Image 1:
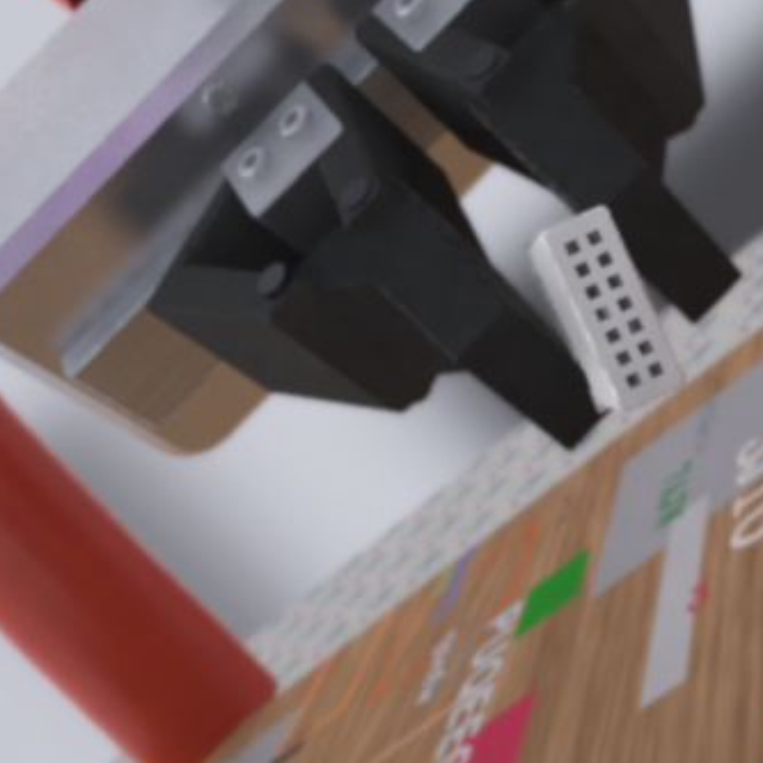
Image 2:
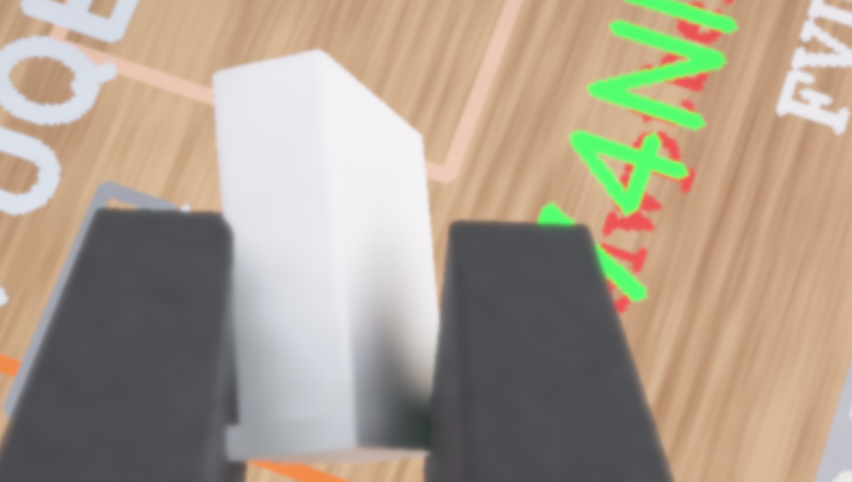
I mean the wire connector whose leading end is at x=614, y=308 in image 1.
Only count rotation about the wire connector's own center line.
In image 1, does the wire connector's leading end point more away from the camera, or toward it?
toward
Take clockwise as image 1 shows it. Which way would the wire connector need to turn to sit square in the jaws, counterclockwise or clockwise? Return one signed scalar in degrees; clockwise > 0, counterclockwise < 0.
-20.9
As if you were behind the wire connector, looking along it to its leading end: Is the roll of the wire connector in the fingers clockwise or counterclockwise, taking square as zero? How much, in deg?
20.9° counterclockwise
